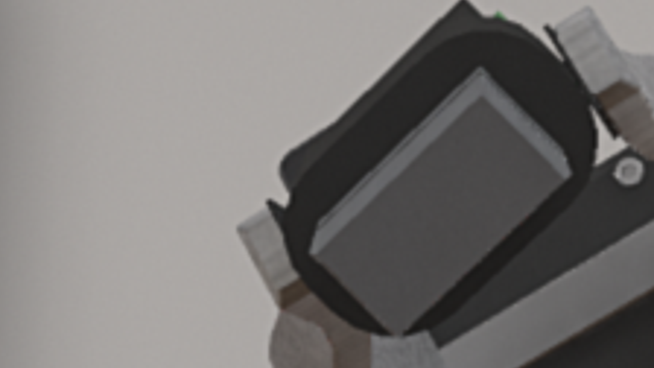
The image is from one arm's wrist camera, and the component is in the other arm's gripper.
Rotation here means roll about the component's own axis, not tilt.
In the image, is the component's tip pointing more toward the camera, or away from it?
Toward
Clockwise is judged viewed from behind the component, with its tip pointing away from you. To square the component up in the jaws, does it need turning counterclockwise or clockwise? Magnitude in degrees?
Counterclockwise, 12.1 deg
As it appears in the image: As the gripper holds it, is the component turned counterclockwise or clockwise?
Counterclockwise
